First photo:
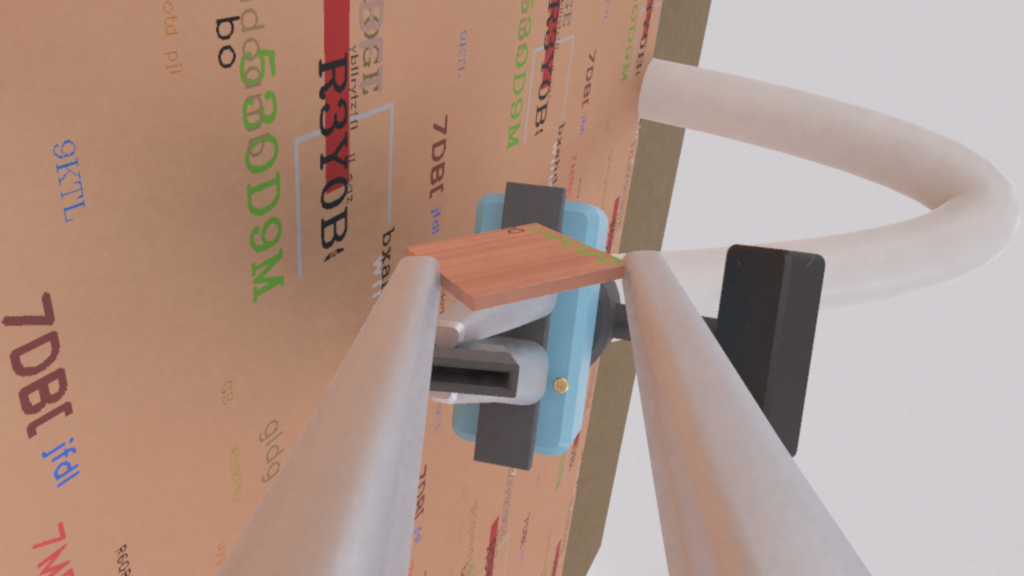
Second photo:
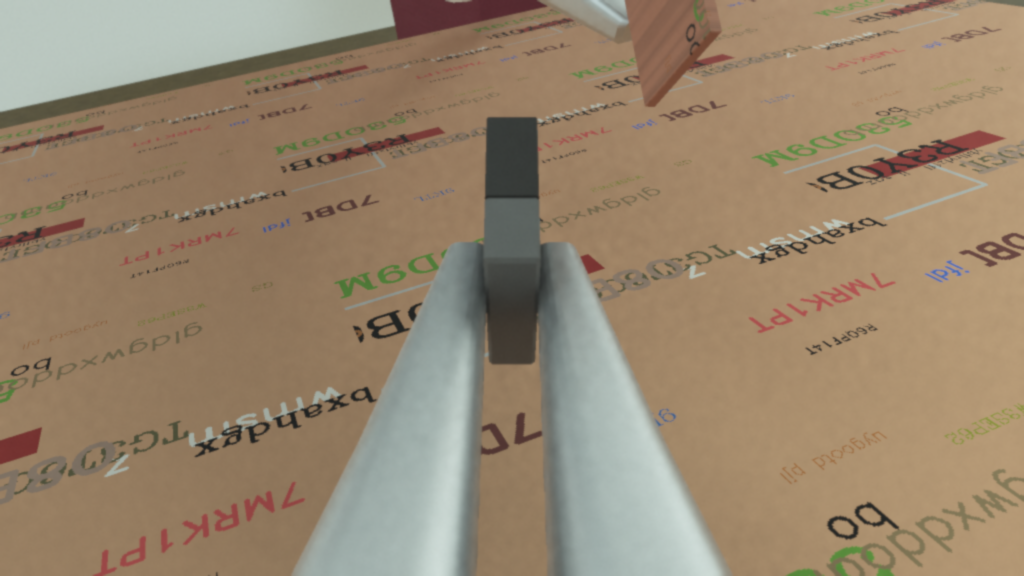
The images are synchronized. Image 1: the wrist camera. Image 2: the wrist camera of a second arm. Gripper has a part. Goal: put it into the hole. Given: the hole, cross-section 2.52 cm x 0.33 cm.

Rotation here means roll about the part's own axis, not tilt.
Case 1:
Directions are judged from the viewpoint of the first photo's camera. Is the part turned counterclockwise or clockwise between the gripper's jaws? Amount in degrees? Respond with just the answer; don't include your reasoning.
4° counterclockwise
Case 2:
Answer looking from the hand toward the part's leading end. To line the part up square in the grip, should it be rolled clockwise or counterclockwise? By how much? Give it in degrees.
4° clockwise
